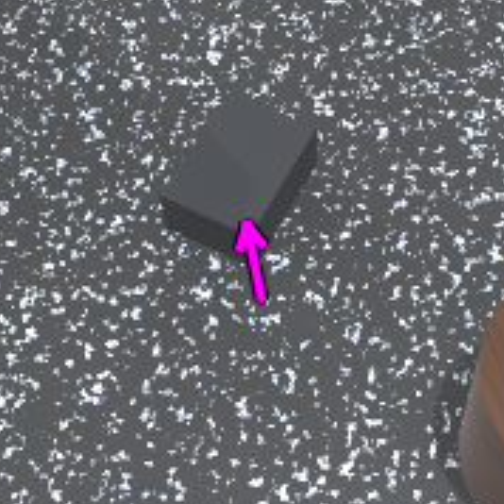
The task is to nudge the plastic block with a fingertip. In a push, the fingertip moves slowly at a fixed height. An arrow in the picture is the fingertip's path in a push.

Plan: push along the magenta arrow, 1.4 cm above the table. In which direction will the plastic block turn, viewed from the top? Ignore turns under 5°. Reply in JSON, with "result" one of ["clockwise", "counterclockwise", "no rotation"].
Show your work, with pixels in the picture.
The push goes from (261, 298) to (246, 224).
In the picture, it goes mostly up.
The center of mass is at (241, 178). Projected to the push's height, it's at (240, 171).
The push's line passes through the center of mass.
Pushing up, through the center of mass, slides it with almost no turn.
Answer: {"result": "no rotation"}
